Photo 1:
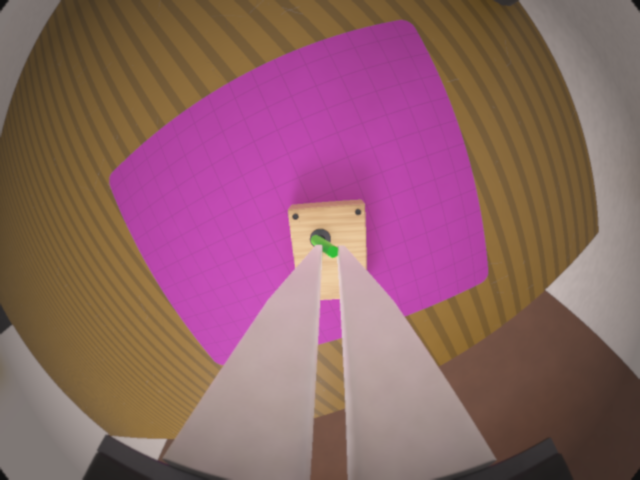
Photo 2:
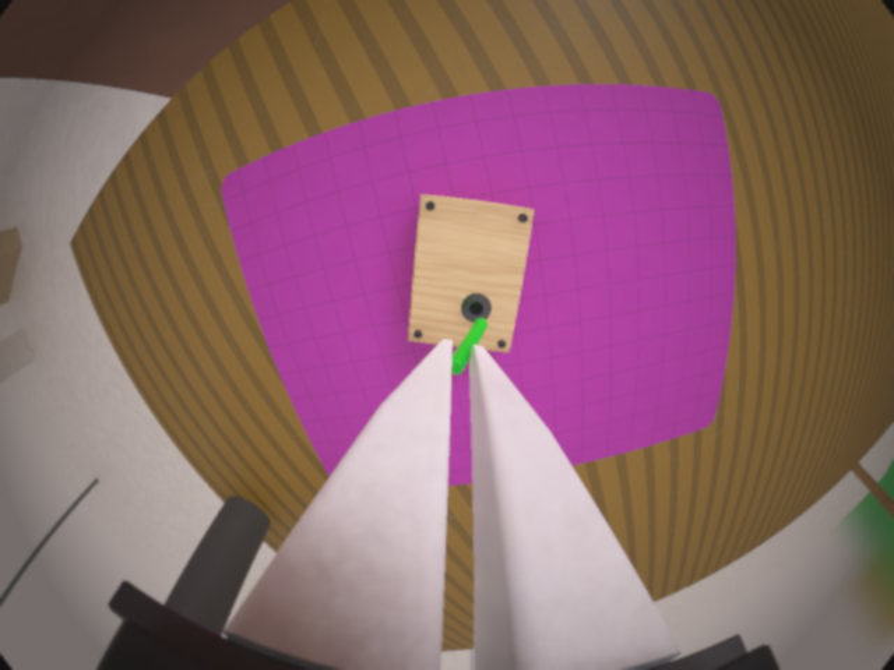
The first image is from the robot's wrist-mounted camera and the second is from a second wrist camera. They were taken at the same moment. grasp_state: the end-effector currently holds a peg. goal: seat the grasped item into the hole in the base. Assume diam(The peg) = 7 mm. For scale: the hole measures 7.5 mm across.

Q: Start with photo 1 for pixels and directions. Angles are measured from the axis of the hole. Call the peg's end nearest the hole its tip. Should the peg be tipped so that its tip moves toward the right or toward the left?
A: Its tip should move toward the right.
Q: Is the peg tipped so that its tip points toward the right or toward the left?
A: Its tip points toward the left.
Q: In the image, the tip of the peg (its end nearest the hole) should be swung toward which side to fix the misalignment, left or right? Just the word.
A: right
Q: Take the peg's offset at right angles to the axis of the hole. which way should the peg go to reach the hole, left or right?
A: right
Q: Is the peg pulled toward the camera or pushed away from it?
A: pulled
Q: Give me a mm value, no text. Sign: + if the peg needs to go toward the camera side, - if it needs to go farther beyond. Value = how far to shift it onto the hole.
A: -3
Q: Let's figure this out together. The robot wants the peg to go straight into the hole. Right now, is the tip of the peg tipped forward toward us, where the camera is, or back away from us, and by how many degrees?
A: Back away from us, 12 degrees.
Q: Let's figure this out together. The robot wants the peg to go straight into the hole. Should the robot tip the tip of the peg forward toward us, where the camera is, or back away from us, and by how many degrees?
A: Forward toward us, 12 degrees.
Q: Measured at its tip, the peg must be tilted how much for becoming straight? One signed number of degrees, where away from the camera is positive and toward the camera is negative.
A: -12°
